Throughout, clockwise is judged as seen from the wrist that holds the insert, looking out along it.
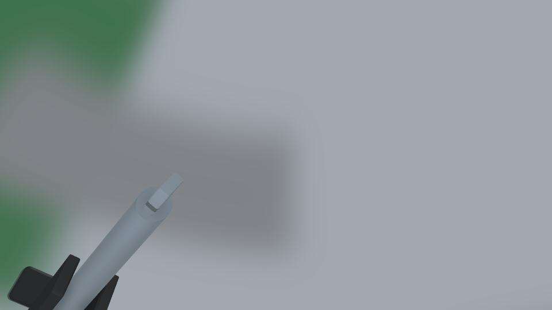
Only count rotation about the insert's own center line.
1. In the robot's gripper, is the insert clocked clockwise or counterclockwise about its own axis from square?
counterclockwise

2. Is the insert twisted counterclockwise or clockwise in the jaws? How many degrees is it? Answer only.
counterclockwise, 18°

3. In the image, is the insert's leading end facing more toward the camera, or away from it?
toward
